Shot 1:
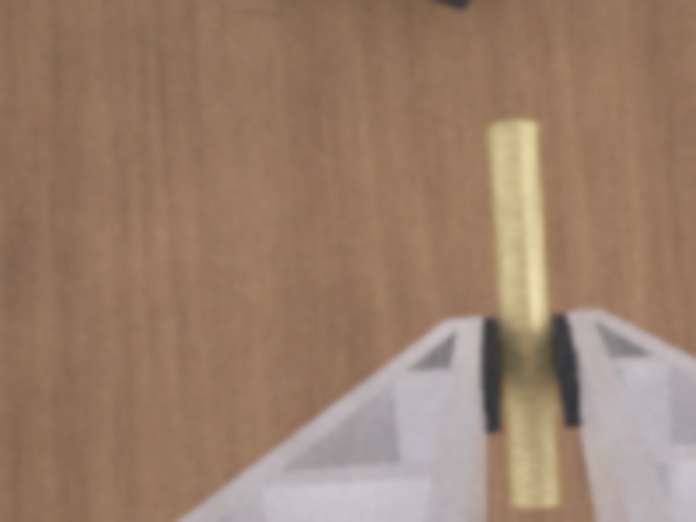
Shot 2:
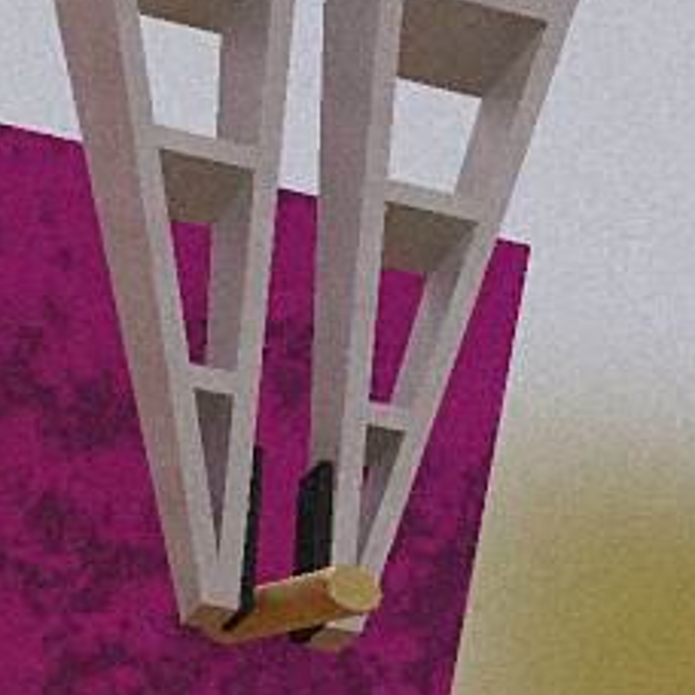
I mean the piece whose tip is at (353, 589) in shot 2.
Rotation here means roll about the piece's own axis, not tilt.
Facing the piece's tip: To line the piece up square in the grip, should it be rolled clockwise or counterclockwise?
Counterclockwise
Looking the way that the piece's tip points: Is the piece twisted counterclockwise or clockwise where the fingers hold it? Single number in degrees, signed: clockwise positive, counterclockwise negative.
-12
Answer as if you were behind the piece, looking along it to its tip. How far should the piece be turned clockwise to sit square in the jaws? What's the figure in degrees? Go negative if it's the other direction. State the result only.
+12
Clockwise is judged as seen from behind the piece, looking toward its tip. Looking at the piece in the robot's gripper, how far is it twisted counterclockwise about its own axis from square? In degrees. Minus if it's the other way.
+12
